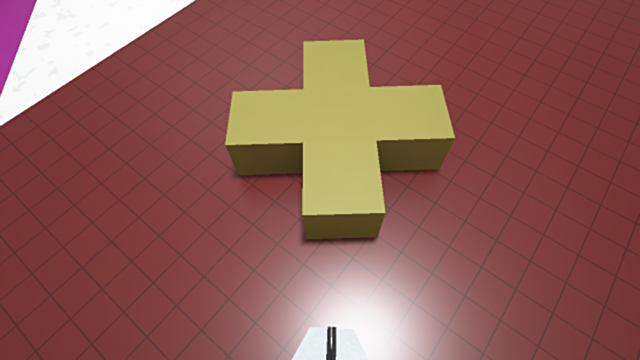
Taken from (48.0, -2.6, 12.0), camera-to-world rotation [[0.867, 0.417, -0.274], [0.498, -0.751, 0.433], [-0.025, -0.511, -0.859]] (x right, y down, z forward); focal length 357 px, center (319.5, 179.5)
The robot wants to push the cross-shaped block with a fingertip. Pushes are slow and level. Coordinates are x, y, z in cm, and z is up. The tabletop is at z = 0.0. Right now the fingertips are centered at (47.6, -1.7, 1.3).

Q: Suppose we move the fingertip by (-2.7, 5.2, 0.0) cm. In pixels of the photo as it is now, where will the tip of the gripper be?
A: (335, 168)

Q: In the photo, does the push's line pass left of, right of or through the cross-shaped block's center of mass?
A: Through it

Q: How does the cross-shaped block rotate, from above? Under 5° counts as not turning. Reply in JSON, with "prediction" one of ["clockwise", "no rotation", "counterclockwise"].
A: {"prediction": "no rotation"}
